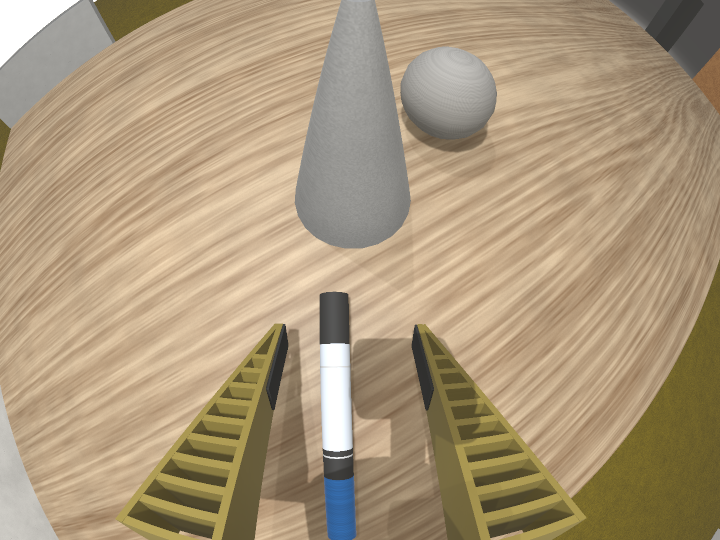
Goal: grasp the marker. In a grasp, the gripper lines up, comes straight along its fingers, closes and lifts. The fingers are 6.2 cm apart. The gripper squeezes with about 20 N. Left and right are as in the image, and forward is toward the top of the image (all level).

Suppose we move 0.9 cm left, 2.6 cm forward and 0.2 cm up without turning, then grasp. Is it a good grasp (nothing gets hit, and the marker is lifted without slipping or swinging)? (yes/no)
no
